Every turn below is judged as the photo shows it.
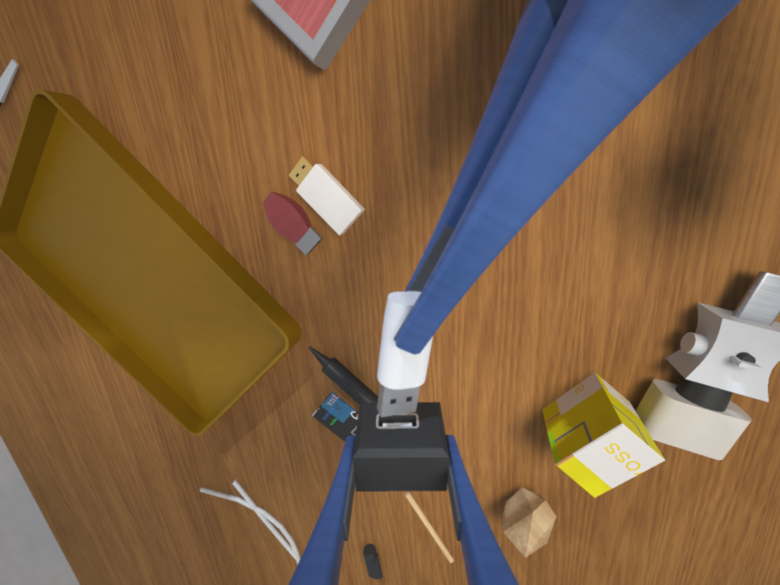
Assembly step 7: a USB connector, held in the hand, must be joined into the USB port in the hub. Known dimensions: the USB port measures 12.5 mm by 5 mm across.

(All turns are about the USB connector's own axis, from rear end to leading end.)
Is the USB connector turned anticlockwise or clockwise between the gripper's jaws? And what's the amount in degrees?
anticlockwise, 19.9 degrees
